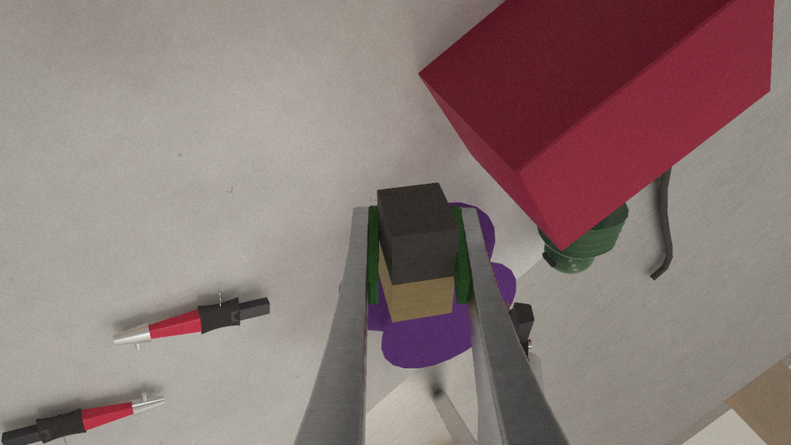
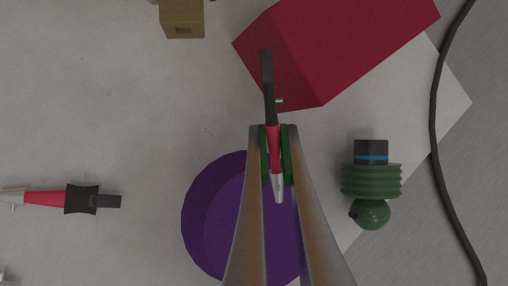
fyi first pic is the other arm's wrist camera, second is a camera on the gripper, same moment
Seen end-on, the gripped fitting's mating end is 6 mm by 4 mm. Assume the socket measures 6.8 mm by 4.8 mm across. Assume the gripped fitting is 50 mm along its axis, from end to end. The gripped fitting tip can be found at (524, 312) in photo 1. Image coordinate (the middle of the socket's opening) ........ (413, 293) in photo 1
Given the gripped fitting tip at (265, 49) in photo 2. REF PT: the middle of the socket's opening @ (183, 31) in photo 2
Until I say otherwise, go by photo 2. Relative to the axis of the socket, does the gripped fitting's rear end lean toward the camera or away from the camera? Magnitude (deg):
Away, 11°

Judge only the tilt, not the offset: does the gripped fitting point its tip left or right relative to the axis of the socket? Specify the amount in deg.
Left, 4°

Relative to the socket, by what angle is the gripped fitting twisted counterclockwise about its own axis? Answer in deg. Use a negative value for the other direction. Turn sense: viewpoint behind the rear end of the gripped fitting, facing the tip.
9

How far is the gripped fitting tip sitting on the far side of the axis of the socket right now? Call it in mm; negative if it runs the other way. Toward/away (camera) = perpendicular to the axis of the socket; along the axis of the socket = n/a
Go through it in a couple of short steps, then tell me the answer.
Photo 2: tip at (265, 49), socket at (183, 31)
Photo 1: tip at (524, 312), socket at (413, 293)
Let g be the gap along the axis, d the offset away from photo 2's camera, and s the offset to the right in photo 2
s ≈ 25.6 mm
In photo 2 it looks 5.1 mm out along the axis: 0.95 g + 0.32 d - 0.04 s = 5.1
In photo 1 it looks 3.4 mm out along the axis: 0.69 g - 0.71 d - 0.17 s = 3.4
Solving: g = 7.6 mm, d = -3.5 mm
Answer: -3.5

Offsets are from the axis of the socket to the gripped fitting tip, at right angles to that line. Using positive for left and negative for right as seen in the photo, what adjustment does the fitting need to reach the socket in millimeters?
+25.6 mm

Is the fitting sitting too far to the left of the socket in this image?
No
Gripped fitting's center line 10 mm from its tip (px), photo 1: (518, 333)
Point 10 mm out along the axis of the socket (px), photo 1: (412, 323)
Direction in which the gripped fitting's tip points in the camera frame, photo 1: [-0.03, -0.62, -0.78]
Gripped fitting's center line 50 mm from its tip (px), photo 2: (279, 200)
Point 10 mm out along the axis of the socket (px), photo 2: (184, 62)
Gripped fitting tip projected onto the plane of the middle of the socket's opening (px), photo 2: (264, 25)
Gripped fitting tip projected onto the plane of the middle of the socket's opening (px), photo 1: (529, 289)

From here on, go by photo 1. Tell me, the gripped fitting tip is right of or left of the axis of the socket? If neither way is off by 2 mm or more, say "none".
Right

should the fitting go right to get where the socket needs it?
no
